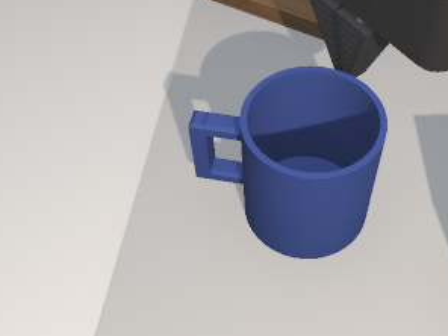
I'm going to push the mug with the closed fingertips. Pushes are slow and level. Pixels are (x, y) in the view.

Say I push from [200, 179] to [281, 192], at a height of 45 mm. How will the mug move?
It slides, and turns counterclockwise by about 30° (seen from above).
